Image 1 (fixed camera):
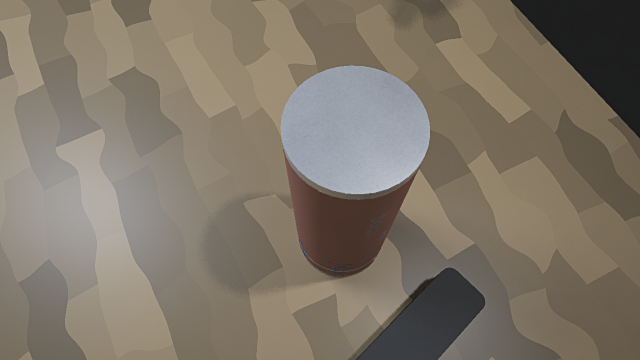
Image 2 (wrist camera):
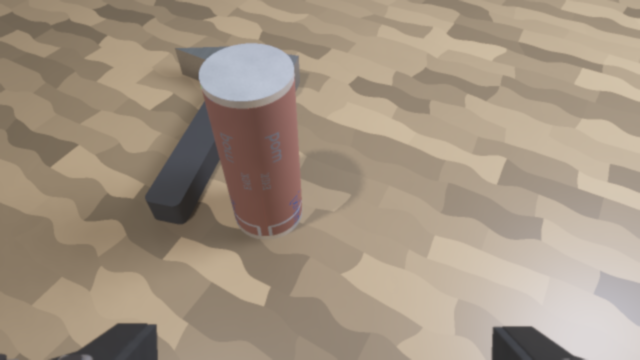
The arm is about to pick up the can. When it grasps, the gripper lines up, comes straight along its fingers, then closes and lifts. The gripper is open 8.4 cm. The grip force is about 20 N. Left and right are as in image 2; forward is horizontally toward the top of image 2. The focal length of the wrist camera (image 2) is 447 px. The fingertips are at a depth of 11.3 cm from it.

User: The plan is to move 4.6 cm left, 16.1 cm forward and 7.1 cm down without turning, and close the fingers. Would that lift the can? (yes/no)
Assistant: yes

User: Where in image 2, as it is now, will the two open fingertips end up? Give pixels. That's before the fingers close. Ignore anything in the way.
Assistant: [177, 120] and [315, 121]

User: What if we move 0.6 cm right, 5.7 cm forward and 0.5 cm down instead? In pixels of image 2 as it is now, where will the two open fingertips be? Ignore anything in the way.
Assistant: [218, 184] and [463, 185]
